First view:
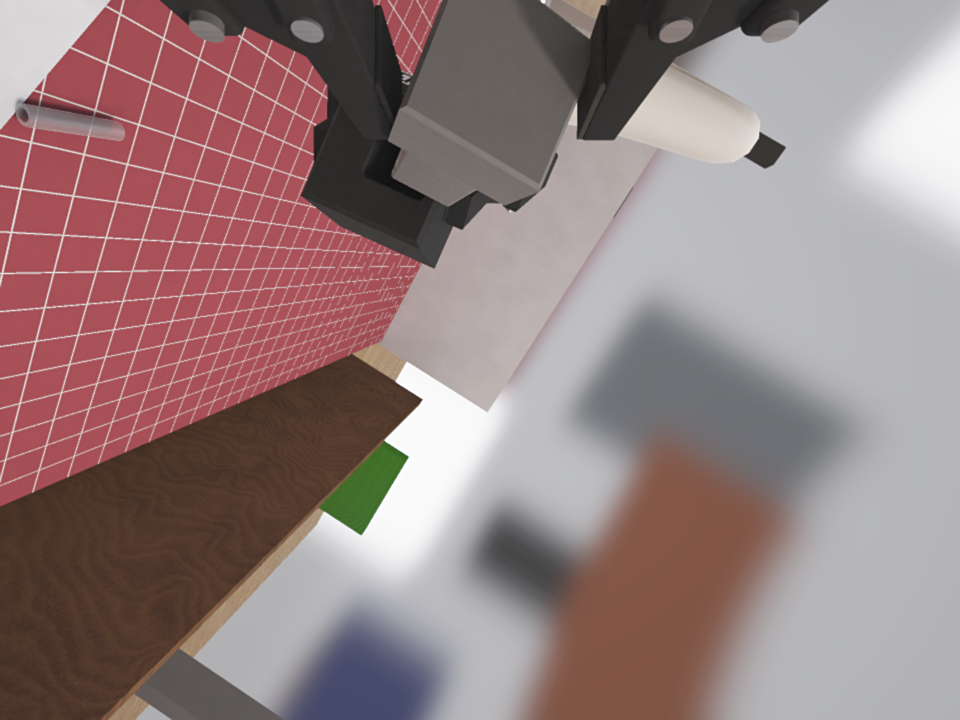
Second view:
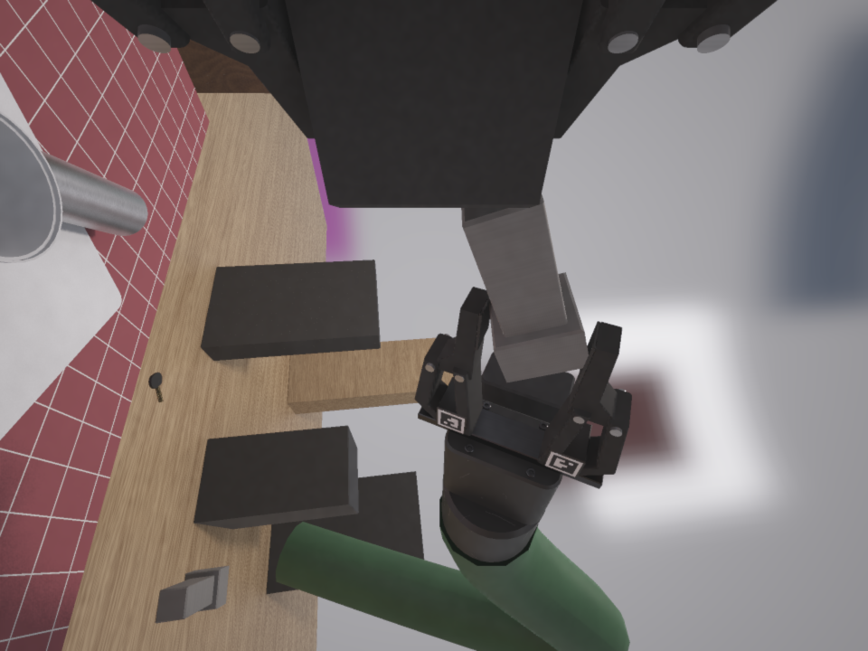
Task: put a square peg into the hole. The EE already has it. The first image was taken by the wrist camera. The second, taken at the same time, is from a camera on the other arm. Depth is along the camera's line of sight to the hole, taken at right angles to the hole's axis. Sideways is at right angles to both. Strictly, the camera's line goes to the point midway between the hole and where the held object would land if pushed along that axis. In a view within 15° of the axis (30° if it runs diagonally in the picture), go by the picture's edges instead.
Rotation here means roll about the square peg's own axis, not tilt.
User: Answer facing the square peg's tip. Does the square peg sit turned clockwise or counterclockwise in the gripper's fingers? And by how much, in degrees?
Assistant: Counterclockwise, 23.6 degrees
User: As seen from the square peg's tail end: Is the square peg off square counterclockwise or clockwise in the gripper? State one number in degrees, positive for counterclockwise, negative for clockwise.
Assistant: -23.6
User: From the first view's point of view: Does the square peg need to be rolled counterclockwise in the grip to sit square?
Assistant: Yes
